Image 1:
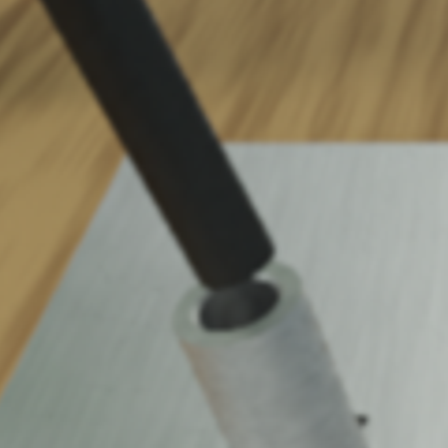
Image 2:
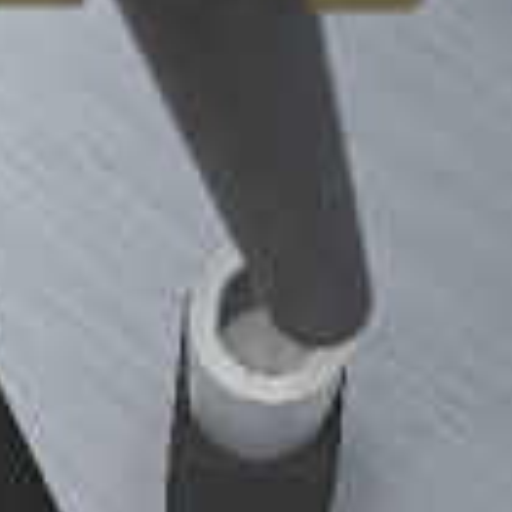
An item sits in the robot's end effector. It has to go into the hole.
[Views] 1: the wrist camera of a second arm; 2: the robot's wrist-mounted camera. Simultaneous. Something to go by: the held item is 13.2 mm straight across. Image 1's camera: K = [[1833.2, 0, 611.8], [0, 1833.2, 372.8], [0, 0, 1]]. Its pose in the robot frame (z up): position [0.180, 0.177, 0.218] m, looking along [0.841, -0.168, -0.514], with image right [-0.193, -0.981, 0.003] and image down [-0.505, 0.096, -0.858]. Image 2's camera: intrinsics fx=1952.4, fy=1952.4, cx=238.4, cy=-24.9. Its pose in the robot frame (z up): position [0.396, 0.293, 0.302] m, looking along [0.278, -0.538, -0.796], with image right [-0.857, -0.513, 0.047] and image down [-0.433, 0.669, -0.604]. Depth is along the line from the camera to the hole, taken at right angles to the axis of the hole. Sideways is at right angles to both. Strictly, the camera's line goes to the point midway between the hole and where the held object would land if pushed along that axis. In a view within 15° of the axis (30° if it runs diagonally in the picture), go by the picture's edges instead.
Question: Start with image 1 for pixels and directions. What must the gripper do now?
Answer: Tilt the item's tail end 5° to the right and 6° nearer to the camera, pivoting on its tip. Shift the item 2.4 mm to the left and 5.0 mm further from the camera. Then push it straight in.
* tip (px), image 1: [237, 264]
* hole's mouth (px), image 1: [237, 302]
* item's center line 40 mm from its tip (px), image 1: [115, 40]
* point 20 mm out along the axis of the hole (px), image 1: [193, 201]
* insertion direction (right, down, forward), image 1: [0.21, 0.75, 0.63]
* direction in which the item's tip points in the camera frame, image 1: [0.32, 0.76, 0.57]
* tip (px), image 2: [320, 295]
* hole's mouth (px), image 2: [272, 316]
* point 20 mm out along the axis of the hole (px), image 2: [279, 279]
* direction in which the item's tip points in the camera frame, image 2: [0.10, 0.33, 0.94]
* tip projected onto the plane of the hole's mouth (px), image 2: [315, 312]
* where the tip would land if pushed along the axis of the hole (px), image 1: [258, 312]
